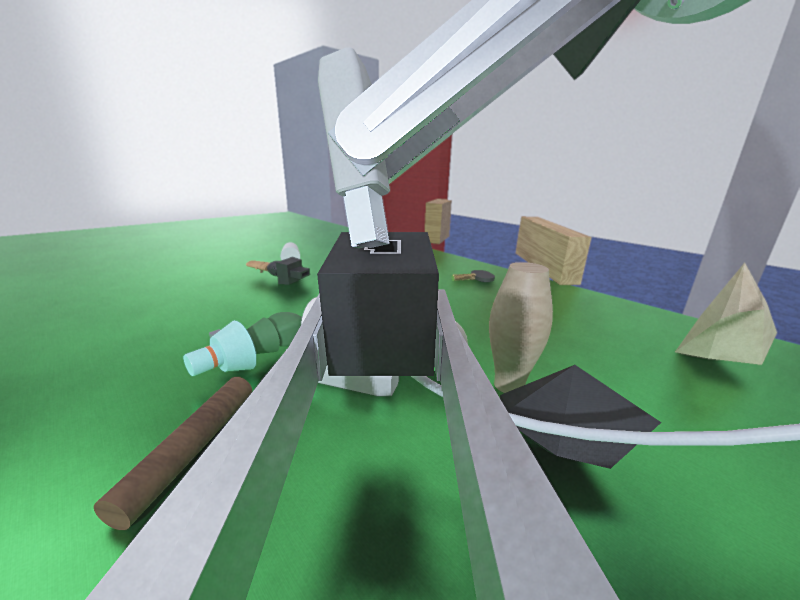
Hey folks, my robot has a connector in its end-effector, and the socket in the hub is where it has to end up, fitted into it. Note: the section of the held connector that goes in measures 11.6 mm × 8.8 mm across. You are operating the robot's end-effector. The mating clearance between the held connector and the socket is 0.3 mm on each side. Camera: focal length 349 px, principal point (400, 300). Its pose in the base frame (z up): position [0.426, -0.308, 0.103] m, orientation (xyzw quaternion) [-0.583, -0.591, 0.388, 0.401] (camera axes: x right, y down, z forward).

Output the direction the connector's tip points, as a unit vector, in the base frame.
[0.37, 0.18, -0.91]

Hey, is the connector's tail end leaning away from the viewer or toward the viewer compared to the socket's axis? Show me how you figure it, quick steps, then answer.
If it were straight, the connector would be seen about 73° from end-on
It's seen about 99° from end-on
Its tail end leans 99 - 73 = 26° away from the viewer, so its tip points toward the viewer
So: Away

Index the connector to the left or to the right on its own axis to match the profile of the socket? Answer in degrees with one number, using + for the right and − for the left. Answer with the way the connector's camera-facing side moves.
15

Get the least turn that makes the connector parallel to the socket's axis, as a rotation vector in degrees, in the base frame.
[-10, 25, 1]

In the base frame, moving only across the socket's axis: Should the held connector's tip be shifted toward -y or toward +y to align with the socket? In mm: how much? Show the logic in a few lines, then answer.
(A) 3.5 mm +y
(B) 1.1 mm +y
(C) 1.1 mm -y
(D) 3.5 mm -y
Move to the right ≈ 4.1 mm, along [-0.06, 1.00, 0.03]
Move away from the viewer ≈ 9.9 mm, along [-1.00, -0.06, 0.06]
y: 4.1 × 1.0 + 9.9 × -0.06 = 3.5 mm
So: A

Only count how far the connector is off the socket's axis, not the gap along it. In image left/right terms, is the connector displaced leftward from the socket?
Yes

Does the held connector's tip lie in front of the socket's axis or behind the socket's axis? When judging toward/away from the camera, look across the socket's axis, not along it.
In front

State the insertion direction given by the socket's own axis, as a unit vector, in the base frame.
[-0.06, 0.02, -1.00]

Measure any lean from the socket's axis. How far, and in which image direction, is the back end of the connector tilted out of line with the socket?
8° to the left

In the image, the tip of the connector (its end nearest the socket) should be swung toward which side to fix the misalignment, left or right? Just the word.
left

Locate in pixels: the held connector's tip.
(372, 244)

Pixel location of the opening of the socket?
(386, 246)

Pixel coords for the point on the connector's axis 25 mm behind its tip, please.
(358, 159)

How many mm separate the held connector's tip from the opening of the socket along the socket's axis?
3.8 mm

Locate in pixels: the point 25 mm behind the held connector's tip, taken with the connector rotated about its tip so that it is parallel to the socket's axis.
(369, 150)

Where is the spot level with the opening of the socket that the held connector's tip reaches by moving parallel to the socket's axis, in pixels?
(373, 256)
